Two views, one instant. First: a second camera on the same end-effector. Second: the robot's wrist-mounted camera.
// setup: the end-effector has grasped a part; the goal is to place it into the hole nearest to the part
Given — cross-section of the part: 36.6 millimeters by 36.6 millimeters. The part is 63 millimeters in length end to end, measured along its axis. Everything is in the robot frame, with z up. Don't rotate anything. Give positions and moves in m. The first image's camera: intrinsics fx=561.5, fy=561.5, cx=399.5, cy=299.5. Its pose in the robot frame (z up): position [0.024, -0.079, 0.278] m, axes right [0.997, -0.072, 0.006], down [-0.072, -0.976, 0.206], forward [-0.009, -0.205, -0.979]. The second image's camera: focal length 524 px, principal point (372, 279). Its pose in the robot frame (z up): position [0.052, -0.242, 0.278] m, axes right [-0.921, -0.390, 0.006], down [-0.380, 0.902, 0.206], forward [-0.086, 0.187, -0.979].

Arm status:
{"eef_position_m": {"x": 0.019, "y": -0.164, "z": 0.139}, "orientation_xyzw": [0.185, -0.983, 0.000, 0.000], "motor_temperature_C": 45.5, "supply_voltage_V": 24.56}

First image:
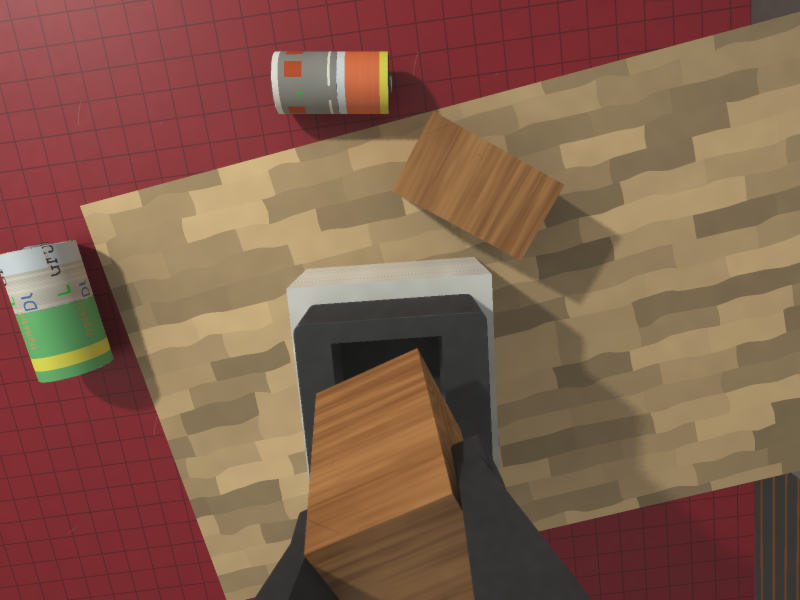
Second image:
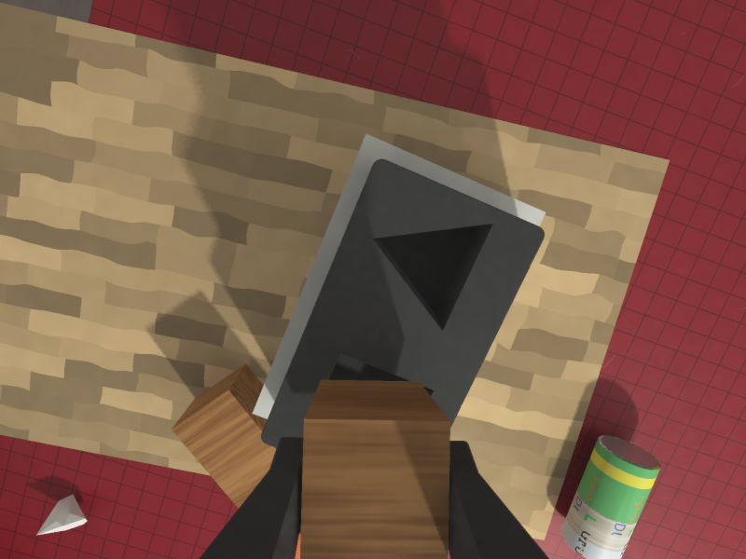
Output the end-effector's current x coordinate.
0.019

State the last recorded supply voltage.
24.56 V

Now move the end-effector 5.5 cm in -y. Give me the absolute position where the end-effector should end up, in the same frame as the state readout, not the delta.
{"x": 0.019, "y": -0.219, "z": 0.139}

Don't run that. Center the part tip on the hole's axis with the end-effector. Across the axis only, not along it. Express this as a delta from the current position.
{"x": 0.000, "y": 0.001, "z": 0.000}
